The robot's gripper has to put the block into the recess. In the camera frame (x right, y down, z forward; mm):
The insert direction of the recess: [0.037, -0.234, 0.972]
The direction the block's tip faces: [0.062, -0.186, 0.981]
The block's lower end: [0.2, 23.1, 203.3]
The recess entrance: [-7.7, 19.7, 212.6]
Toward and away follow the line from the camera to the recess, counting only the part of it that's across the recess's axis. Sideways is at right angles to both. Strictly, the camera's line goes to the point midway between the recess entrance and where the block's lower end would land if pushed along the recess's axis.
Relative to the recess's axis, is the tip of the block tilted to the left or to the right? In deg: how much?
right, 2°

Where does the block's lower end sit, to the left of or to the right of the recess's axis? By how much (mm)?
right, 8.2 mm

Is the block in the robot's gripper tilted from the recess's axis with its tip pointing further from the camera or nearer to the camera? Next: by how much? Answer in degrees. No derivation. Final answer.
further, 3°
